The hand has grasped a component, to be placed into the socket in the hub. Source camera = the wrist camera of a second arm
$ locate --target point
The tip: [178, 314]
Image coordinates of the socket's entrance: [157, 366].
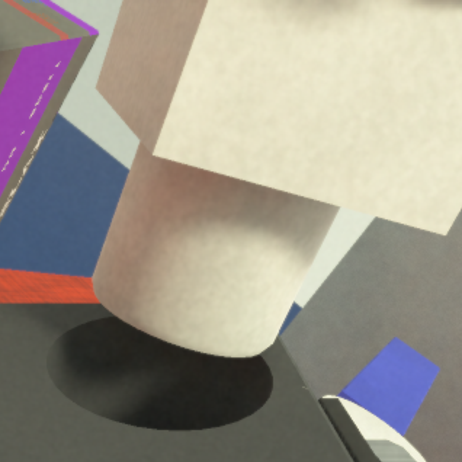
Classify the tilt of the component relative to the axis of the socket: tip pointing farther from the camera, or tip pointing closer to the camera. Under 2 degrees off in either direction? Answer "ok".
closer

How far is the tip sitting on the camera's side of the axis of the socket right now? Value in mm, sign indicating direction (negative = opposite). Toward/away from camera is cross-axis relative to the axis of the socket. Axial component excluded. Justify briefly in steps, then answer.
Tip at [178, 314], socket at [157, 366]
Gap along the axis ≈ 2.5 mm
Pushed straight in, it lands at [174, 336]
Its miss has a component of 32.6 px farther from the camera
Scale that way ≈ 4.93 px/mm
Offset = 32.6 / 4.93 = 6.6 mm
Answer: -6.6

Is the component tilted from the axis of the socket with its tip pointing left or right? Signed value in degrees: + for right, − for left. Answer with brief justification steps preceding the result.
Tip at [178, 314]
20 mm back along its center line: [267, 103]
If it were straight, that would be at [218, 100]
The difference has a component of 50.4 px right
At about 11.94 px/mm, that's 50.4 / 11.94 = 4.2 mm
Its rear end leans asin(4.2 / 20) = 12° that way, so its tip points left
Answer: -12
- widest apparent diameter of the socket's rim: 228 px
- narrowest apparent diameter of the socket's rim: 113 px
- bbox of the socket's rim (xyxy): [46, 315, 272, 430]
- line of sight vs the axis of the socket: 60 degrees
